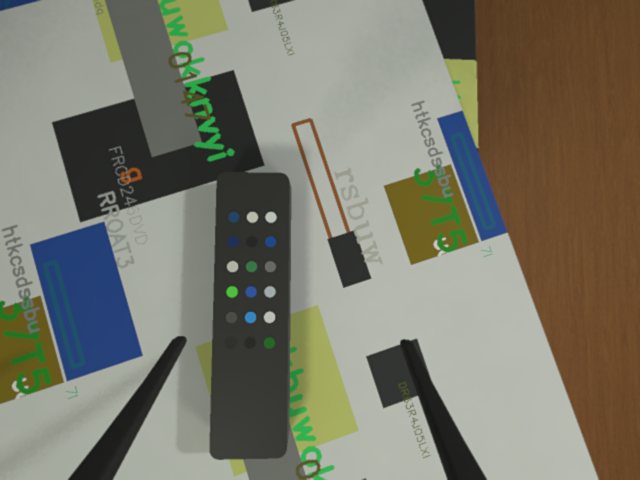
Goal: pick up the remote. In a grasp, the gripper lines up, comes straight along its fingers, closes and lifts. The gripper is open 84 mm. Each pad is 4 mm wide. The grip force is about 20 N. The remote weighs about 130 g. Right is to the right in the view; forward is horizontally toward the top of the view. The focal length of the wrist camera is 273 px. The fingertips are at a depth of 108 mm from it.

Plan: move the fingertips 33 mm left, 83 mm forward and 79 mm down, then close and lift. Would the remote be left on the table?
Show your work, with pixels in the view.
Open fingertips: (194, 183) and (315, 187)
Their height above the table: 7 mm
Way in: clear.
The fingers overlap it by 15 mm from their tips.
Width at the pads: 47 mm
Once gripped, the pads press on it head-on.
Weight: about 130 g
Center of mass: (253, 308)
The pads can hold that.
Answer: No

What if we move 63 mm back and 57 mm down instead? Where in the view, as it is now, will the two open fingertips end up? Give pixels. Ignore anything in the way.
(227, 420) and (370, 421)

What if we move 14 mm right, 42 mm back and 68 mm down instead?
(255, 375) and (387, 376)

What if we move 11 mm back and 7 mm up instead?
(176, 376) and (406, 378)

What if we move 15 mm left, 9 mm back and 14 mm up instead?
(123, 378) and (371, 380)
